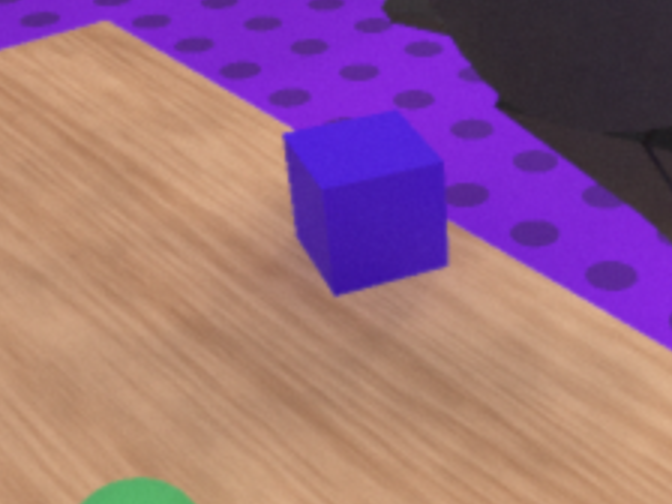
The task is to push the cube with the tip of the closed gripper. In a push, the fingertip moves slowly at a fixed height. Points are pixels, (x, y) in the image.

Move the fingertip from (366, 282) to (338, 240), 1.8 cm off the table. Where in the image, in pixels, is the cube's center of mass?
(366, 200)

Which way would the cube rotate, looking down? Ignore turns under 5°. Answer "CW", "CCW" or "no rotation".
CW
